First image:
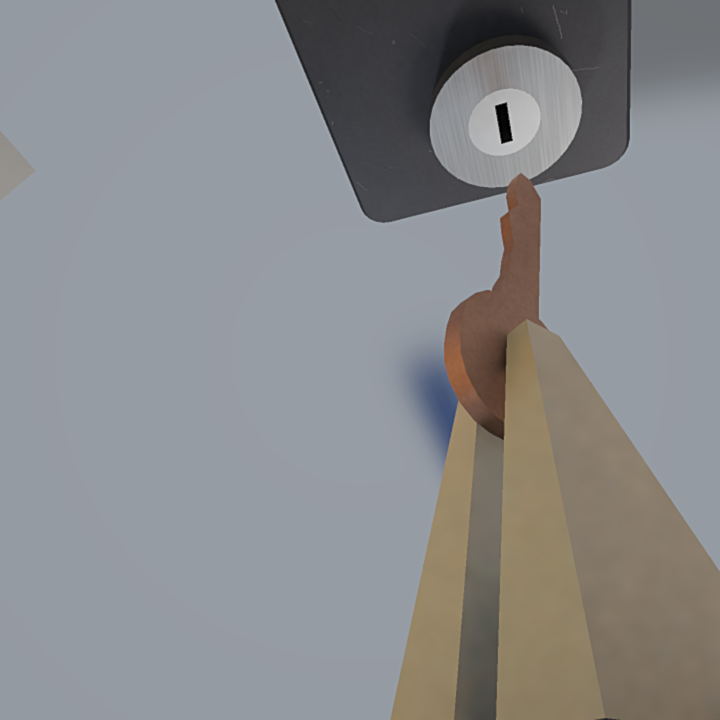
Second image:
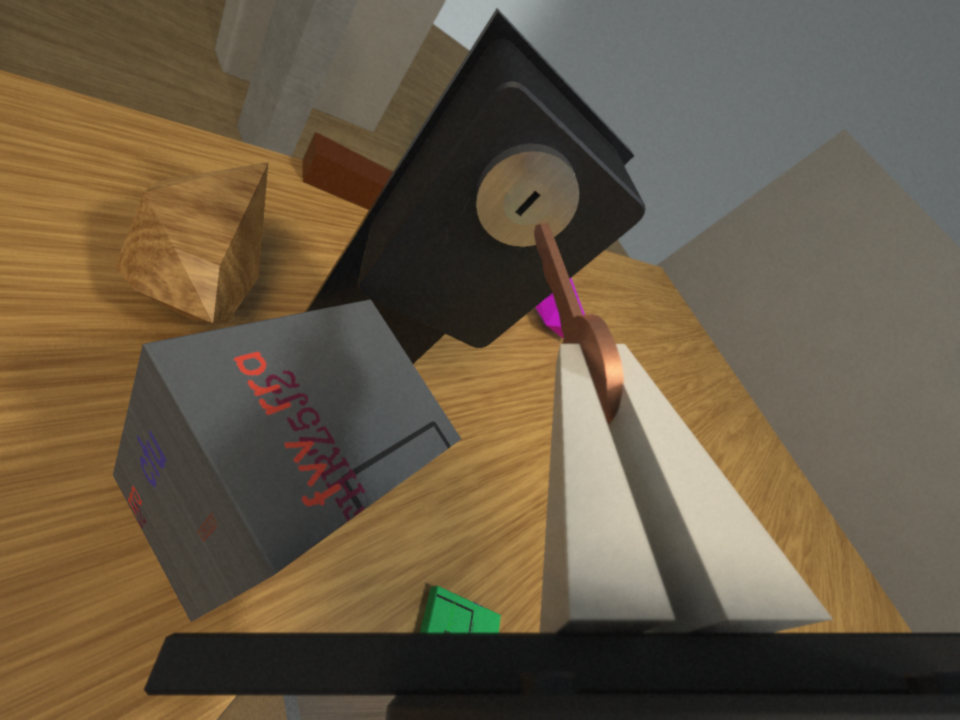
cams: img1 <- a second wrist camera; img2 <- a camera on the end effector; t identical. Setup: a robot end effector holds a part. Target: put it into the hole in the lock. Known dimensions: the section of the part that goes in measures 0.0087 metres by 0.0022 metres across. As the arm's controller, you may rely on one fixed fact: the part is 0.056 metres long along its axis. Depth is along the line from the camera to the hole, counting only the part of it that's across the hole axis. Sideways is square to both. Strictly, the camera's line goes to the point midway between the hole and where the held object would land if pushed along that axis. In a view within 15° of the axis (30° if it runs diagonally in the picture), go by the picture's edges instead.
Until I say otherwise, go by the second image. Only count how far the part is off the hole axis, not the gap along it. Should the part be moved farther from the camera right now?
Yes

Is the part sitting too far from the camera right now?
No

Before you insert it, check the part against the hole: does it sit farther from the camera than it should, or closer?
Closer

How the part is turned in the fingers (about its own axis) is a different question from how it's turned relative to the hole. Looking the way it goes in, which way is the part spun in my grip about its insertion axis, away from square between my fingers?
Clockwise

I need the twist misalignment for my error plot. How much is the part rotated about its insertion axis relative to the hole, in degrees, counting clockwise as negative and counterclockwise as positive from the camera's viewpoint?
36°

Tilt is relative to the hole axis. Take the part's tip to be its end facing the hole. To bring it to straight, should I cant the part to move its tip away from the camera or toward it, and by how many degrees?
Tip away from the camera, 8°

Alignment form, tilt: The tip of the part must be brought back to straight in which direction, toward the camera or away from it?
The tip must be brought back 8° away from the camera.

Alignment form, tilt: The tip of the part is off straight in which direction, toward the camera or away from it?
The tip is off straight by 8° toward the camera.

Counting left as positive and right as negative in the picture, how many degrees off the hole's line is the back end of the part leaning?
-5°

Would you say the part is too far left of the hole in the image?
No

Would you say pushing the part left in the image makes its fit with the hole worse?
No
